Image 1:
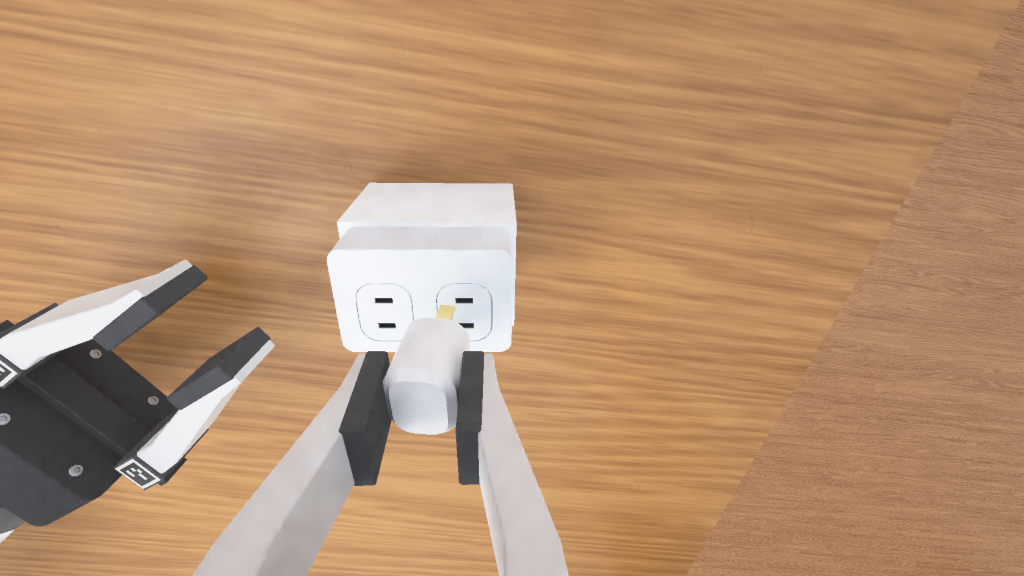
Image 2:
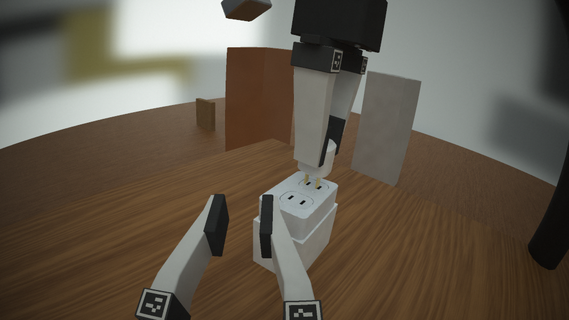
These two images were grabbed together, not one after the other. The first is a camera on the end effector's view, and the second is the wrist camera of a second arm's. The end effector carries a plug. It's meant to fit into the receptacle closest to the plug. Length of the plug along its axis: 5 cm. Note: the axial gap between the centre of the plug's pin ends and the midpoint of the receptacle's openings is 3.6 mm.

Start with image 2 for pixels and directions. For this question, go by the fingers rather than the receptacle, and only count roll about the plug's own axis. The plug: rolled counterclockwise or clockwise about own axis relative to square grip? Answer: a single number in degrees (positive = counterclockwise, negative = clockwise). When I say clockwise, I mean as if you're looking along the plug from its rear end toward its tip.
0
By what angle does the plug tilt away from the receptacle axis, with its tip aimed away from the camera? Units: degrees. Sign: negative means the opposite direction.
8
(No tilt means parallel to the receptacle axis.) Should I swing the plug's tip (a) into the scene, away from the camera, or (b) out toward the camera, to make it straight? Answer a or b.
b
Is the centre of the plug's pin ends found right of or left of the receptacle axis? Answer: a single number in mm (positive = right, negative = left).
-2.5
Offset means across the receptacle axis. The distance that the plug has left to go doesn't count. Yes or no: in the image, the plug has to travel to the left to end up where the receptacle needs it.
No
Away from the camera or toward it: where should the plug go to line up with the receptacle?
Away from it
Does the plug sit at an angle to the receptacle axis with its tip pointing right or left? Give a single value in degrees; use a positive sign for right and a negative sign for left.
-1
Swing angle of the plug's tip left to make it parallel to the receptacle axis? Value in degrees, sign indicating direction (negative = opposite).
-1
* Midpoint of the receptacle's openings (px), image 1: (464, 313)
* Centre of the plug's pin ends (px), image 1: (448, 318)
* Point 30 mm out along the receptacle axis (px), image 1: (459, 356)
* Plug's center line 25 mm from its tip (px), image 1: (435, 357)
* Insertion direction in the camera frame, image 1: [-0.02, -0.48, 0.88]
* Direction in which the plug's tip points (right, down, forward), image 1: [0.09, -0.54, 0.84]
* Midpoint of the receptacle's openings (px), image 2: (313, 185)
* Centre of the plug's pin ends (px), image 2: (311, 185)
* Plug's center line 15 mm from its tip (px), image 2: (313, 172)
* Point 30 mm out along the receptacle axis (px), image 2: (317, 158)
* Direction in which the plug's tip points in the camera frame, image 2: [-0.08, 0.84, 0.53]
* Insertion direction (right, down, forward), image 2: [-0.08, 0.91, 0.41]
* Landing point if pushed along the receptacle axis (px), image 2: (310, 188)
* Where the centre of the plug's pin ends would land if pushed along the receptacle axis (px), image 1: (449, 313)
